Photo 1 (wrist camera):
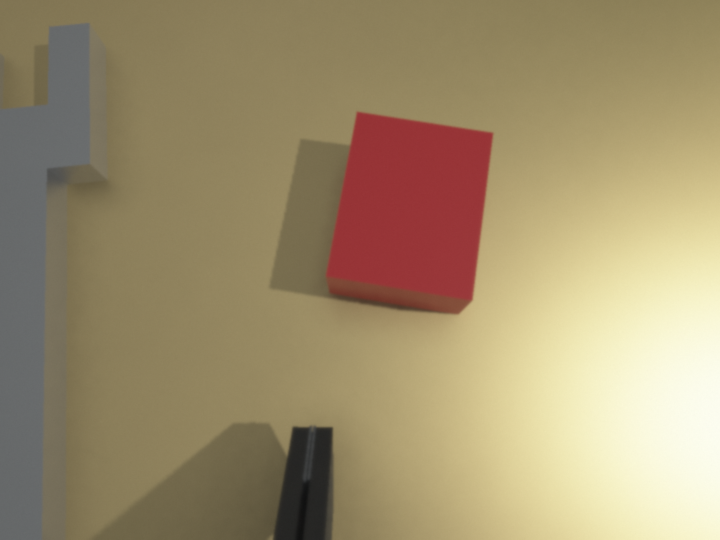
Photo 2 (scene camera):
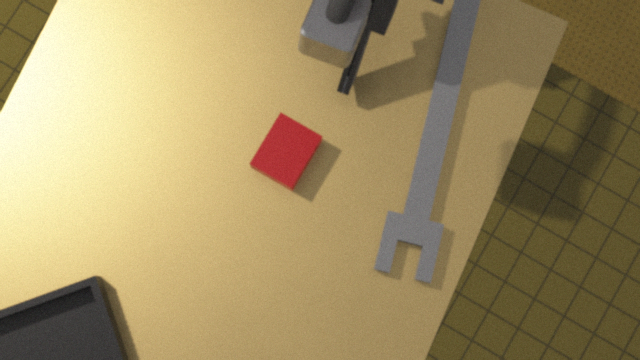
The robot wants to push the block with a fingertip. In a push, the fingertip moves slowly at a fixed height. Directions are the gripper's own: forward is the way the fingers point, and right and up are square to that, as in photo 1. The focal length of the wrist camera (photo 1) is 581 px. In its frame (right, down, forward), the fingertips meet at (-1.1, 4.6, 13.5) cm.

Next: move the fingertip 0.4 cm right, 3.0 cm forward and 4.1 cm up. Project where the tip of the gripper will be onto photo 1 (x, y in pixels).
(334, 254)

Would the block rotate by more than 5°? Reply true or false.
true

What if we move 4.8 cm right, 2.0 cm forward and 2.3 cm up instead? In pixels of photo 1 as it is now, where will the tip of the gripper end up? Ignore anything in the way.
(508, 338)

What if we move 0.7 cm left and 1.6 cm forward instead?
(293, 423)

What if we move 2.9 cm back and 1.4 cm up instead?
(299, 516)
